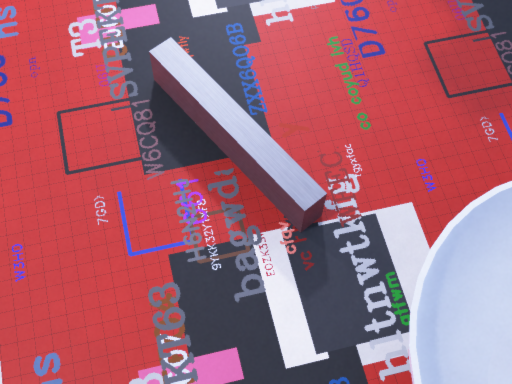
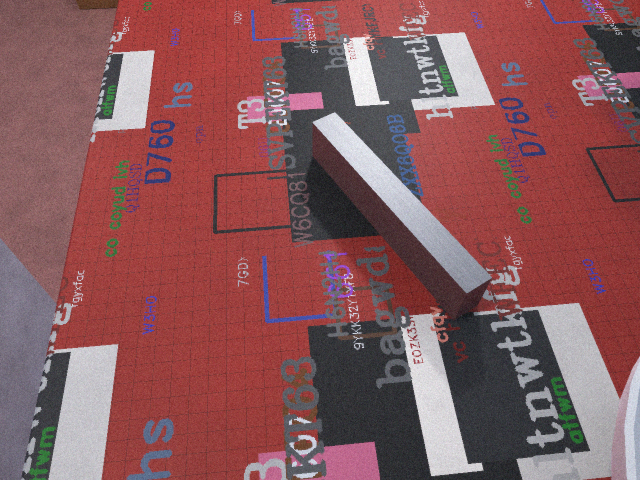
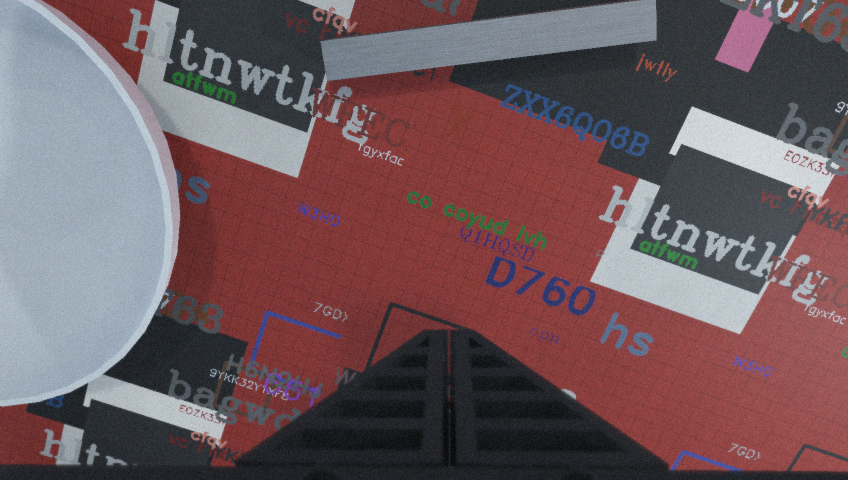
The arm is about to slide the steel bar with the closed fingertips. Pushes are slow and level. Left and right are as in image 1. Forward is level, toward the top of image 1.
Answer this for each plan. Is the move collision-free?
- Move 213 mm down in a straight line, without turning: No.
